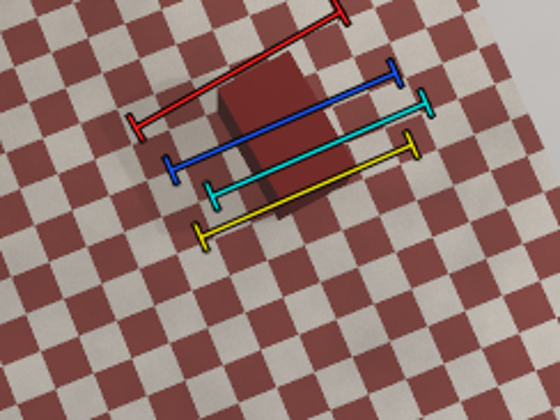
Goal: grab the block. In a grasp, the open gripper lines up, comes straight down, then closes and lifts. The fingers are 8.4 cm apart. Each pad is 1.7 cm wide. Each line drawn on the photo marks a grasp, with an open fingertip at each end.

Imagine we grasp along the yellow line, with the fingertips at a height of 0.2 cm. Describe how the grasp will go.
It's held firmly, and lifts cleanly.
